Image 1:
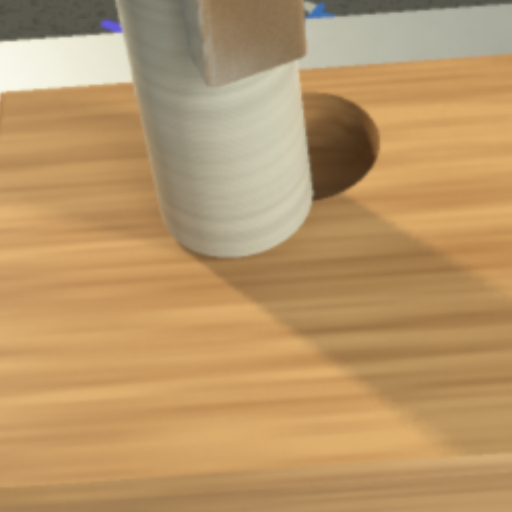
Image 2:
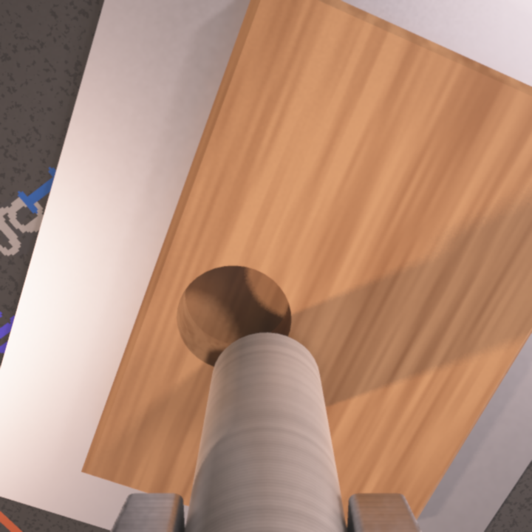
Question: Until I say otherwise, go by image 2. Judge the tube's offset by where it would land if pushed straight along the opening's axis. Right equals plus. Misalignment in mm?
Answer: 7.7 mm
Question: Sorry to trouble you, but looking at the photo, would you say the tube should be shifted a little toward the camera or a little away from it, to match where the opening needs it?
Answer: toward
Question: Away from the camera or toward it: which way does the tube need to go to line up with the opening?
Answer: toward
